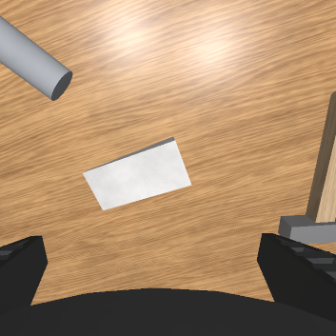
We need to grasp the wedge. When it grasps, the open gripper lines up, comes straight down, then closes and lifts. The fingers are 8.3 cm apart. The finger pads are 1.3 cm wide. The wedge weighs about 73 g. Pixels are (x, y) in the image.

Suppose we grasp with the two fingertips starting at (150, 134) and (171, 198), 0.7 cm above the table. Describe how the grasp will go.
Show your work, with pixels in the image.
Way in: clear.
The fingers overlap it by 1.2 cm from their tips.
Width at the pads: 5.5 cm
Once gripped, the pads press on it head-on.
Weight: about 73 g
Center of mass: (147, 172), 1.8 cm horizontally from the middle of where it's gripped
The pads can hold that.
Answer: It's held firmly, and lifts cleanly.
